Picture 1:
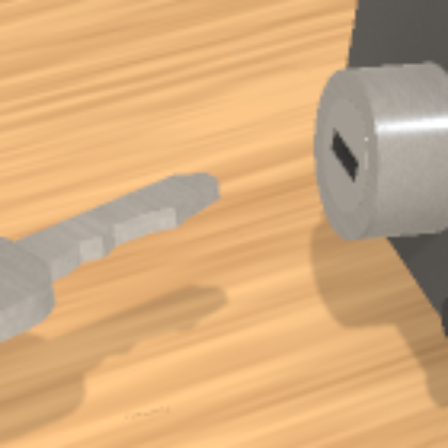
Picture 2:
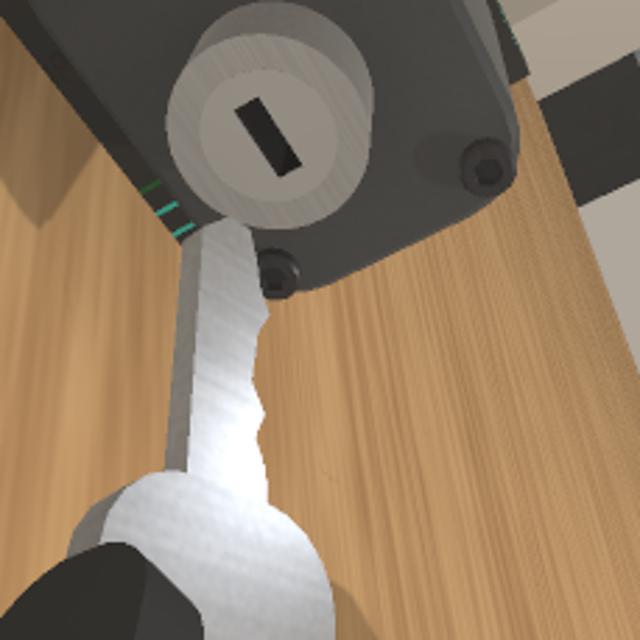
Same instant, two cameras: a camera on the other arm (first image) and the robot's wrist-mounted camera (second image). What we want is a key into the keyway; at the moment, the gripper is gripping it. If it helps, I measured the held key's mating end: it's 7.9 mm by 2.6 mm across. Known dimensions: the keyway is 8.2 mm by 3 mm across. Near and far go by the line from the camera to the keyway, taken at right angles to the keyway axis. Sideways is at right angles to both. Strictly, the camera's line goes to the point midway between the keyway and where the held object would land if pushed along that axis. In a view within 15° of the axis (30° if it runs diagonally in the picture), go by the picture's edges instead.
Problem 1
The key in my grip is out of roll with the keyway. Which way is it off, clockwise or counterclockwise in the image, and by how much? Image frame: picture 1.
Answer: Counterclockwise, by 11.1°.
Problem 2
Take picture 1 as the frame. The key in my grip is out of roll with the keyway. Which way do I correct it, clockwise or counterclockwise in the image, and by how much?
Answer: Clockwise, by 11.1°.
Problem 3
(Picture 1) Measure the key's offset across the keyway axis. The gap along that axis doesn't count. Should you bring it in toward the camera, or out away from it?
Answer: In toward the camera
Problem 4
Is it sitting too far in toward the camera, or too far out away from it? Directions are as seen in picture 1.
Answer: Too far out away from it
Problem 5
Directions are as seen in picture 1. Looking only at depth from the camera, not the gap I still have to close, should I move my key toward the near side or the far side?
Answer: Toward the near side.
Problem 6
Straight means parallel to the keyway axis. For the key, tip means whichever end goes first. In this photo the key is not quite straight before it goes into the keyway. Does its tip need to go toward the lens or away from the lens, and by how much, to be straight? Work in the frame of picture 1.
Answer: Toward the lens, 13.4°
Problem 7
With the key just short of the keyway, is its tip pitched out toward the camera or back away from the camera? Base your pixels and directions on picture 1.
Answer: Back away from the camera
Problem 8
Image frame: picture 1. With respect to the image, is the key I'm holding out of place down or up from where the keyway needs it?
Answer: down
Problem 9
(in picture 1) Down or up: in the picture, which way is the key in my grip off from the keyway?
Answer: down
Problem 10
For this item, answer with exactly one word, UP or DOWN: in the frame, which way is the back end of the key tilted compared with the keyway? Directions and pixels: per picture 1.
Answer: DOWN
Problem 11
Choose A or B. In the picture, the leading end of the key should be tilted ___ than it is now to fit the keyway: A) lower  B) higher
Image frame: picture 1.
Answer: A
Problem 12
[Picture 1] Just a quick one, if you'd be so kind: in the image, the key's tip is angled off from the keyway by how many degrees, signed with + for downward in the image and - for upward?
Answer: -15.8°
